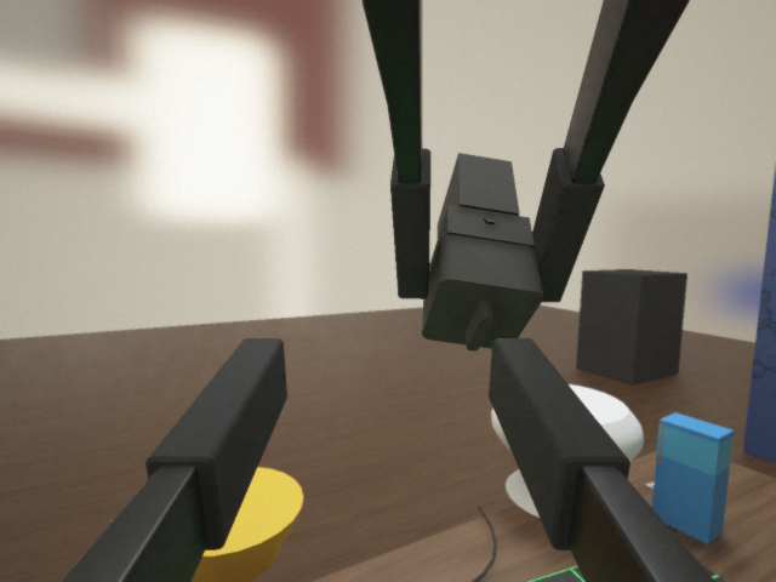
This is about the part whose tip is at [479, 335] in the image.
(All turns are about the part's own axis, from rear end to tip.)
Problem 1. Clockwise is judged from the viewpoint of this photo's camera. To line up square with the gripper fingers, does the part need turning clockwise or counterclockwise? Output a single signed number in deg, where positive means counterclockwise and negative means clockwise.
11
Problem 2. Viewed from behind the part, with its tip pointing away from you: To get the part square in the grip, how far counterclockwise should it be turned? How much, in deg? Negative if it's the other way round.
-11
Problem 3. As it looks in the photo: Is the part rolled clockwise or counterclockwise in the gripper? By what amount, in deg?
clockwise, 11°
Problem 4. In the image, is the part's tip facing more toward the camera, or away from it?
toward
